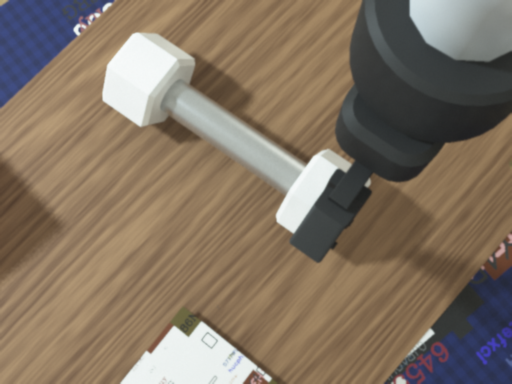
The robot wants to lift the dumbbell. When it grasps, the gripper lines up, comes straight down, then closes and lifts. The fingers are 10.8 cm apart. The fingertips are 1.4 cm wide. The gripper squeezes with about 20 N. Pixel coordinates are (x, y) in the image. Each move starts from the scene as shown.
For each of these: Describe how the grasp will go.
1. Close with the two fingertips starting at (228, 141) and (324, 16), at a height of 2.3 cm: A finger hits the dumbbell on the way in.
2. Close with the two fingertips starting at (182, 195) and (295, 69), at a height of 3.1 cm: It slips out of the fingers as they lift.
